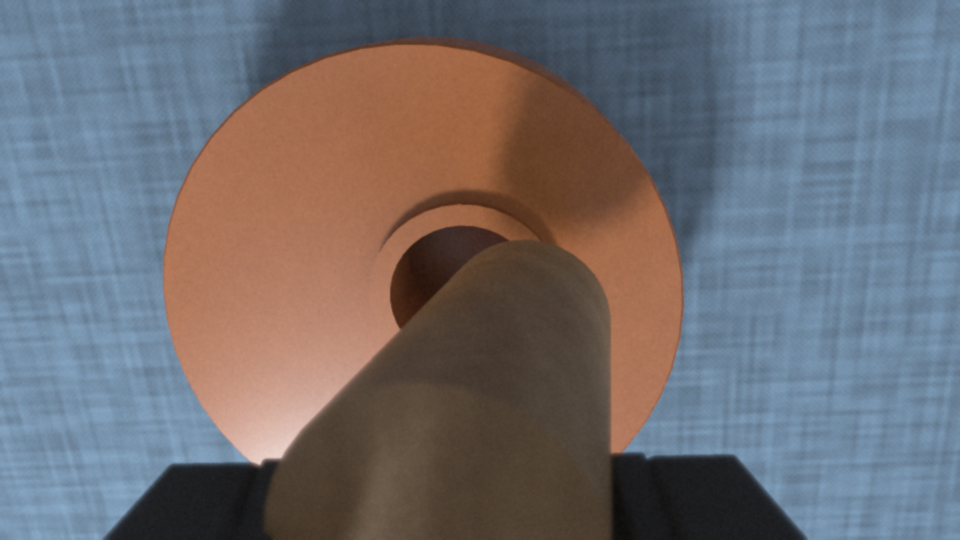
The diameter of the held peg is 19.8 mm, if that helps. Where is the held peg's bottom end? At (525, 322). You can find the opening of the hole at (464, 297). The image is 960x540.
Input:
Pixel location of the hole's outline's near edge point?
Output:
(469, 225)
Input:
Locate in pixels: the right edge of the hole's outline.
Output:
(539, 304)
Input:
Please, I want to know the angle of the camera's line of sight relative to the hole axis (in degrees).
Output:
21°
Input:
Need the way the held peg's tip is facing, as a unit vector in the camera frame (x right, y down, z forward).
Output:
[0.17, -0.19, 0.97]
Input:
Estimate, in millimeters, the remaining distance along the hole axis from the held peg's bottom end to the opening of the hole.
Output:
13.0 mm
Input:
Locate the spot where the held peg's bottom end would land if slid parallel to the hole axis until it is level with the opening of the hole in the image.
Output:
(524, 284)
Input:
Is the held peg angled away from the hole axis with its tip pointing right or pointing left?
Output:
Right
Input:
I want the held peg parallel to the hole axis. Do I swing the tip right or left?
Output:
Left
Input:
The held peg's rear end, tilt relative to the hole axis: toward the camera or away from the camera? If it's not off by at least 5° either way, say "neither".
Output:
Toward
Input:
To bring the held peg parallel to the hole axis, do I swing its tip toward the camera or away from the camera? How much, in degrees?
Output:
Toward, 7°
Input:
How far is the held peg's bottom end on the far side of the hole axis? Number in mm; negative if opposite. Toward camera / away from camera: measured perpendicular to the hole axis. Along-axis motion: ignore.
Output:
-2.6
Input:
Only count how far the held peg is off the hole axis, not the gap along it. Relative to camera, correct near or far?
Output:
Far
